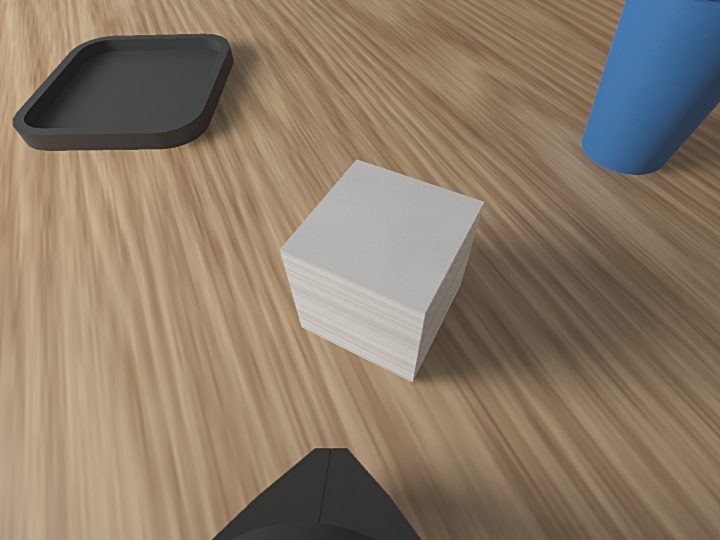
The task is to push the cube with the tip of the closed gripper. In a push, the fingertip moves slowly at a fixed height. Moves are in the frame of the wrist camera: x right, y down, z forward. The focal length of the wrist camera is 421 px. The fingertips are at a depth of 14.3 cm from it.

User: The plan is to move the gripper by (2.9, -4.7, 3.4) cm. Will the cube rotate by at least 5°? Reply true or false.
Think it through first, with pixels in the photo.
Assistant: The push goes from (332, 468) to (406, 319).
In the photo, it goes mostly up.
The center of mass is at (384, 270). Projected to the push's height, it's at (383, 292).
The push's line passes right of the center of mass.
Pushing up, right of the center of mass, turns it counterclockwise.
Answer: true
